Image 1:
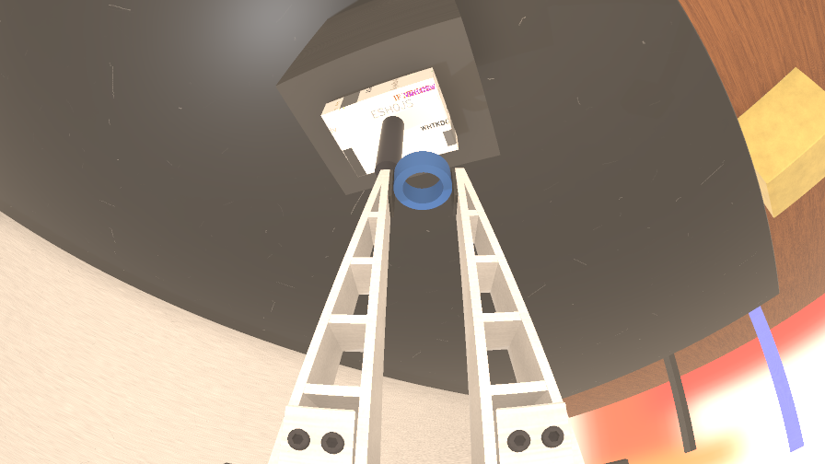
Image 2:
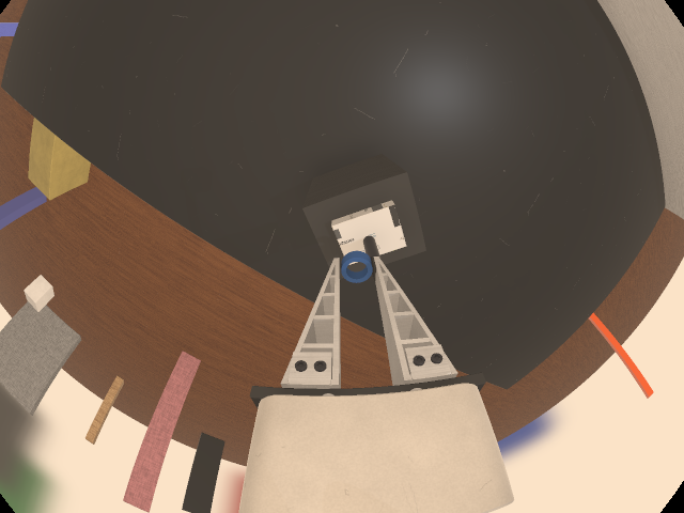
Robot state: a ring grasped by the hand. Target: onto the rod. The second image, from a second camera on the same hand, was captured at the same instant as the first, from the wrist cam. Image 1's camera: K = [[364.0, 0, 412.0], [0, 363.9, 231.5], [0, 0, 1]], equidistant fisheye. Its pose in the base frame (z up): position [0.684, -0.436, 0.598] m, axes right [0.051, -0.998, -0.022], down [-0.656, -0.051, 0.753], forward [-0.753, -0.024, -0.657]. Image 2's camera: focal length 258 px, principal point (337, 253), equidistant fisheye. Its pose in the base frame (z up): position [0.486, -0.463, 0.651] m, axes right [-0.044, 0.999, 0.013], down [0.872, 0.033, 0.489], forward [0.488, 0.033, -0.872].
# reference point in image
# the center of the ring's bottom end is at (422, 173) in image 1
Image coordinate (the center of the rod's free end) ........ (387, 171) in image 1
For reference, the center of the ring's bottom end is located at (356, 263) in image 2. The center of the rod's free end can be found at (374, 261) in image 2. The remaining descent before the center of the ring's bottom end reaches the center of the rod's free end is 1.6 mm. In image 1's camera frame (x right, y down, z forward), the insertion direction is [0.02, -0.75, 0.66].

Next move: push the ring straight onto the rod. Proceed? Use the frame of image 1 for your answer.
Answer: Not yet. Swing the ring's tail end 2.3° to the far side, pivoting on its leading end. Shift the ring 1.4 cm left. Then slide it straight on.

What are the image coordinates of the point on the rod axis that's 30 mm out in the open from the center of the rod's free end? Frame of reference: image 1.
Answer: (381, 224)

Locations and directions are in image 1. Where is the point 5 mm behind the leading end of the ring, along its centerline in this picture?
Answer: (422, 181)

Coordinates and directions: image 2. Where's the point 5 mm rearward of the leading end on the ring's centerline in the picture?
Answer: (356, 267)

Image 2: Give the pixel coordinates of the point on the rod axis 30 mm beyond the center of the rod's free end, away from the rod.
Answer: (380, 284)

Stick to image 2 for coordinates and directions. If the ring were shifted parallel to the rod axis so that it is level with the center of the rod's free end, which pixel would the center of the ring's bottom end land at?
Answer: (356, 262)

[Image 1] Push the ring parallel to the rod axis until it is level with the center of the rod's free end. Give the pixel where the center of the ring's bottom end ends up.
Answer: (422, 171)
